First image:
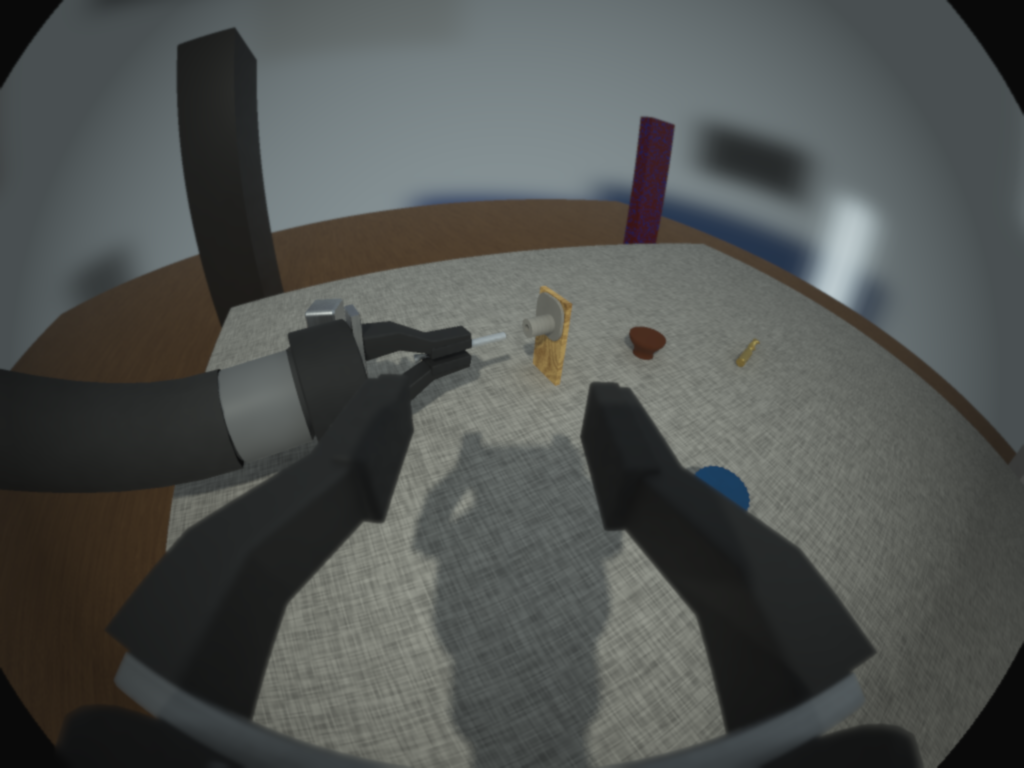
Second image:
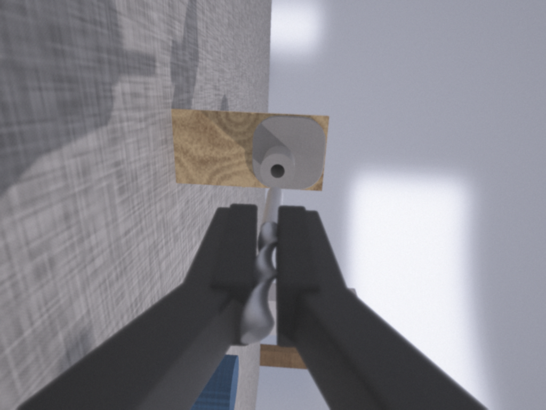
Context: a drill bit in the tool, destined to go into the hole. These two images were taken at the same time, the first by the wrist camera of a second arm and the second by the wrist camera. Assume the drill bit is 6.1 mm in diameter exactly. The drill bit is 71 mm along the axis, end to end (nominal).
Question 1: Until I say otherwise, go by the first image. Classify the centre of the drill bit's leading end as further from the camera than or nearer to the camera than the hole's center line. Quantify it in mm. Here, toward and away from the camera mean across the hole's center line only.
2.9 mm nearer
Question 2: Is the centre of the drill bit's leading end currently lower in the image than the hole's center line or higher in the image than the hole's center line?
lower
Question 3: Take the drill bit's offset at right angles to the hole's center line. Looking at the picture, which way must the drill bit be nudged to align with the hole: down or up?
Up
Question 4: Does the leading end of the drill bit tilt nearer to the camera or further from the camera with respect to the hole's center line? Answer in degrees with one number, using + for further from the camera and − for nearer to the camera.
1.5
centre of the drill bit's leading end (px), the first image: (504, 335)
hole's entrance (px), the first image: (527, 328)
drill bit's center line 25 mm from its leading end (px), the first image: (474, 343)
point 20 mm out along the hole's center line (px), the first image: (504, 333)
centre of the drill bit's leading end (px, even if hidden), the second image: (275, 193)
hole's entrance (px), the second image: (277, 171)
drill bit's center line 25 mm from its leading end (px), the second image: (271, 221)
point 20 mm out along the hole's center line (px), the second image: (275, 183)
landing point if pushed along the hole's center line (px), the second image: (277, 178)
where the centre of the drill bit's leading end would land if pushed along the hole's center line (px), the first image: (529, 330)
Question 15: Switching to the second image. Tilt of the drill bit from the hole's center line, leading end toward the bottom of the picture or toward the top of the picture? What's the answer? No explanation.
up
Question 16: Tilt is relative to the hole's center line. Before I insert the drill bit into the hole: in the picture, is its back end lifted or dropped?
Dropped
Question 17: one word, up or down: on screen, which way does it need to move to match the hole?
up
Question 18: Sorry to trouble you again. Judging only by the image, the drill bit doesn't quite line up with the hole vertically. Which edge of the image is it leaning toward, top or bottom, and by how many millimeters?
Bottom, 3.4 mm
